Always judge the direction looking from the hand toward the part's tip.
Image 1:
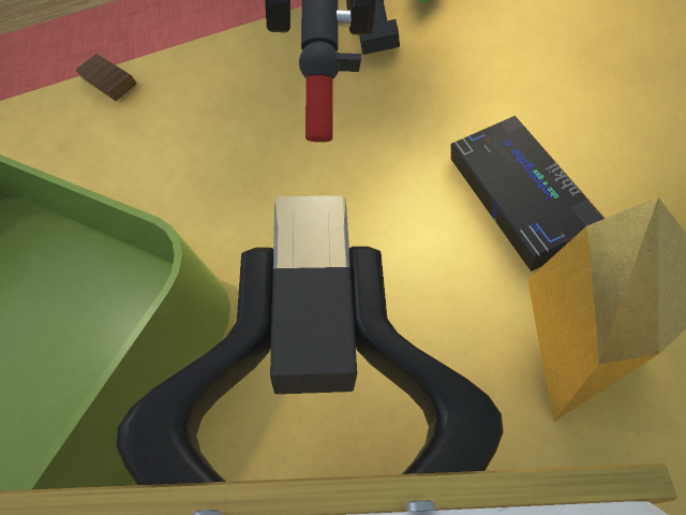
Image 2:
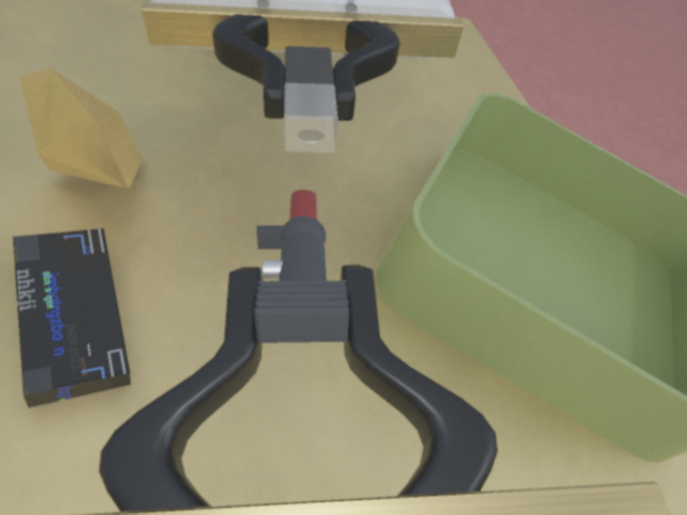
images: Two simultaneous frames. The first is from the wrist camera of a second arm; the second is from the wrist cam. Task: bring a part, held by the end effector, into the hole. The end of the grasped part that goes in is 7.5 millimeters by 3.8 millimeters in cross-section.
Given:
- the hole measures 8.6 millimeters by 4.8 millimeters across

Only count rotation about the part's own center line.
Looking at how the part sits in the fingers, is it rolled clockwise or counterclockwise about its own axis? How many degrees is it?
0°

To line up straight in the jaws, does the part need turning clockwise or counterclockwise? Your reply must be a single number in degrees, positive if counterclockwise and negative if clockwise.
0
